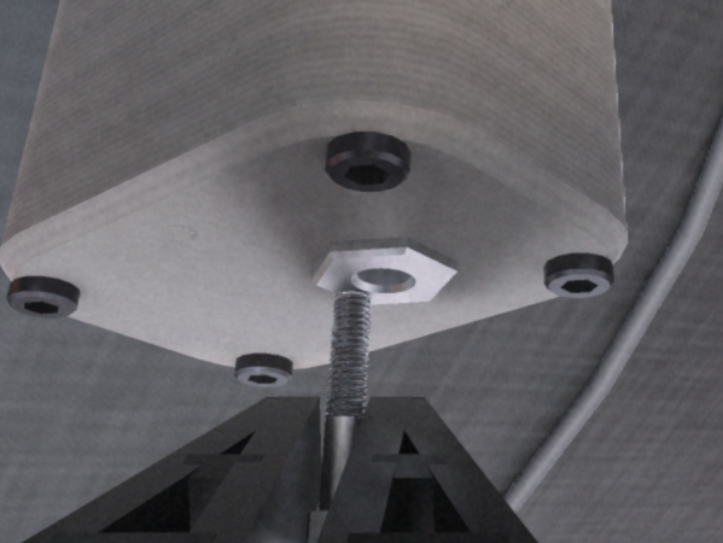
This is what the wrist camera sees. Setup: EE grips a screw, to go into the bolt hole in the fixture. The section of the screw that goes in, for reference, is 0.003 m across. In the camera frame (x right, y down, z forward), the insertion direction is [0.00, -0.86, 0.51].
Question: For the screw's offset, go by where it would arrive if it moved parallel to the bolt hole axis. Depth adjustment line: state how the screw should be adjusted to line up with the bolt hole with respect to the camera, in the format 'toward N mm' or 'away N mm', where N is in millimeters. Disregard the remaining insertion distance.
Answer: toward 3.2 mm
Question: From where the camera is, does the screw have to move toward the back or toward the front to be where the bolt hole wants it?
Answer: front
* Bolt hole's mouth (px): (383, 281)
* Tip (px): (352, 297)
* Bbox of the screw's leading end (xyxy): [333, 290, 372, 305]
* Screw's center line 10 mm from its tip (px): (344, 425)
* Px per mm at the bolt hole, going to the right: 13.3
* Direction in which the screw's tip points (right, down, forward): [0.00, -0.85, 0.52]
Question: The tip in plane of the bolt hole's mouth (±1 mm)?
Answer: Yes
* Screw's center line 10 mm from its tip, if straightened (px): (344, 426)
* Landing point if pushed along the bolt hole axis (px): (353, 295)
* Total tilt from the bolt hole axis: 1°
